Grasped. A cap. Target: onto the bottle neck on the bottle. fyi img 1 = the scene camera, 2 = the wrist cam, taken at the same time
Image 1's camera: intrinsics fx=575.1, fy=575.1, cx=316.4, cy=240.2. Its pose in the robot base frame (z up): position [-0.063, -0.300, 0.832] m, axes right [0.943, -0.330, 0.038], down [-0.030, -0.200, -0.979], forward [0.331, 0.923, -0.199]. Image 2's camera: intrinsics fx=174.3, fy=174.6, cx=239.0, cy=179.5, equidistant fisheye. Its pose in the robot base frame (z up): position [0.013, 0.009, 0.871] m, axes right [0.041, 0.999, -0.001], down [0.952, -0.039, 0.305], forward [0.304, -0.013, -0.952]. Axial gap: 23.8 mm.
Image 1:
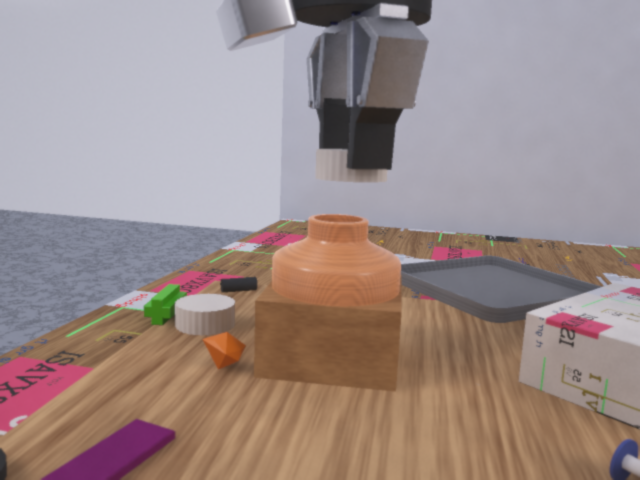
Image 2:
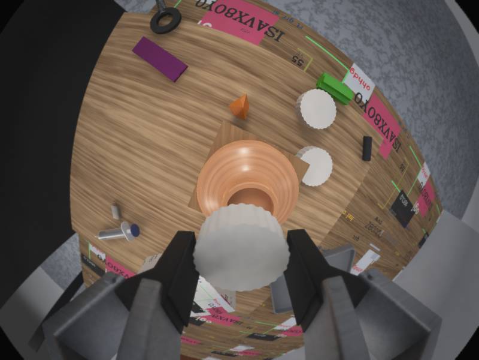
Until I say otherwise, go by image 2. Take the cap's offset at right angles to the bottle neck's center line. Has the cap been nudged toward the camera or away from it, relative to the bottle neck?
Away from it

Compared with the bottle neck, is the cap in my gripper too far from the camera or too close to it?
It's too far from the camera.

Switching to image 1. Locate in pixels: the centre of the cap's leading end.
x=350, y=179

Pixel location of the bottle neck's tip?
x=338, y=218

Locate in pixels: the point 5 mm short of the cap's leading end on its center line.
x=351, y=170

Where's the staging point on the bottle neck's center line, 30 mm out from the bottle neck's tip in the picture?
x=340, y=167

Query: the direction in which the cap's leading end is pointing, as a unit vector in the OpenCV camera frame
[-0.04, 0.98, 0.18]

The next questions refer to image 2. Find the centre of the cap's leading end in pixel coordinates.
x=240, y=240

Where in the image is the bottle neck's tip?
x=250, y=210

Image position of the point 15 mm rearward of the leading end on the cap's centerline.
x=241, y=261

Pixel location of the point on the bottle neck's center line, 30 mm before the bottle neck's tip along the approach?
x=253, y=240

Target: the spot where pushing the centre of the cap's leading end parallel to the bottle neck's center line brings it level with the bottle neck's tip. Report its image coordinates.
x=240, y=216

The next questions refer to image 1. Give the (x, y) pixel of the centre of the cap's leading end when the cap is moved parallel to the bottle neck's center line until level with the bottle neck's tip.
x=348, y=220
